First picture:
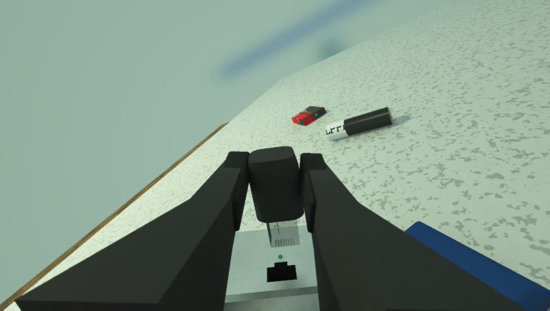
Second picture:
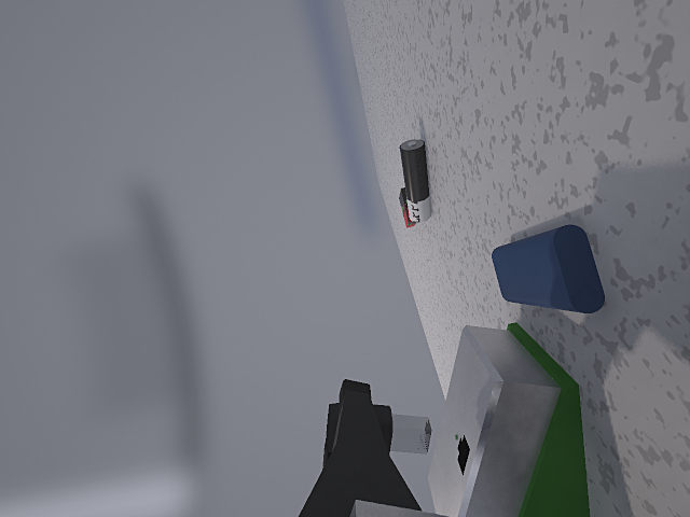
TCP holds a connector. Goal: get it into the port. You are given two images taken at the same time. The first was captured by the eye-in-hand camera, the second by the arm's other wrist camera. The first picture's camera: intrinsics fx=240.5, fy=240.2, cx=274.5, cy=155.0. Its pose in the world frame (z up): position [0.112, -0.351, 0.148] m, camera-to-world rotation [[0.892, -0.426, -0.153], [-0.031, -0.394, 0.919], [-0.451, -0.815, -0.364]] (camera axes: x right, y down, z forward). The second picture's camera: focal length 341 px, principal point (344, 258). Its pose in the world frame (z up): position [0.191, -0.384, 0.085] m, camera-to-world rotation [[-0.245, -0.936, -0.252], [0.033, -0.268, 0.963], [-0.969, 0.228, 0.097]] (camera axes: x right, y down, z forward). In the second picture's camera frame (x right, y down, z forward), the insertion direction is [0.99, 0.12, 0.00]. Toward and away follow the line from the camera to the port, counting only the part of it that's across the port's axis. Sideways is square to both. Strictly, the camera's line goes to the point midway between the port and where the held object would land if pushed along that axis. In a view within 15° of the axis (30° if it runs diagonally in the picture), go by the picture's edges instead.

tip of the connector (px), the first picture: (285, 240)
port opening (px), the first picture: (281, 273)
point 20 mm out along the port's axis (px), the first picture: (276, 235)
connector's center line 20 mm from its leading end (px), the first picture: (278, 200)
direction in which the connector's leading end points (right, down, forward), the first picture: [0.14, 0.91, 0.39]
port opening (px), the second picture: (463, 454)
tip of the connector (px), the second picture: (428, 435)
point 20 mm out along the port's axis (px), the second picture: (411, 448)
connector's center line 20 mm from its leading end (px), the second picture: (376, 431)
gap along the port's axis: 13 mm
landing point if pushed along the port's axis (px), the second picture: (461, 439)
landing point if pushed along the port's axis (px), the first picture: (288, 264)
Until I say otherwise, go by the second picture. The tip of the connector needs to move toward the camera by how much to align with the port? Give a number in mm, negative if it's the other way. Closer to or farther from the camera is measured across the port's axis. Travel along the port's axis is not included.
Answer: +1
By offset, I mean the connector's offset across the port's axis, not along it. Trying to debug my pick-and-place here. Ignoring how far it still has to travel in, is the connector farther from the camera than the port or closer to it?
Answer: Farther
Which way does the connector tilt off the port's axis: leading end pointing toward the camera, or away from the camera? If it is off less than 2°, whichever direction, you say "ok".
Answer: ok
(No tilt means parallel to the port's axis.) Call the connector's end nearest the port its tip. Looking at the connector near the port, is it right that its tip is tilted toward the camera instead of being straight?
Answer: Yes
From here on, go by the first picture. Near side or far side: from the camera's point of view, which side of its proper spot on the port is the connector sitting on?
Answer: Far side
